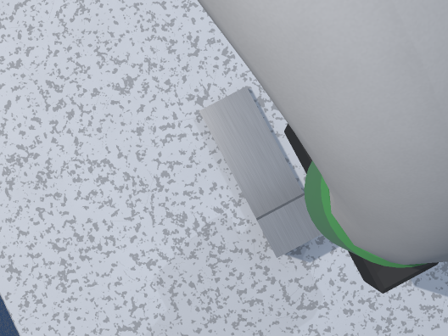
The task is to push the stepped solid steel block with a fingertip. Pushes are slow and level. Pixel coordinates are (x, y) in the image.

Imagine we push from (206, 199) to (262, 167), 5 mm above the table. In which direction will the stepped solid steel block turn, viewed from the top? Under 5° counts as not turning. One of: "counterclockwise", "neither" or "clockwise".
clockwise
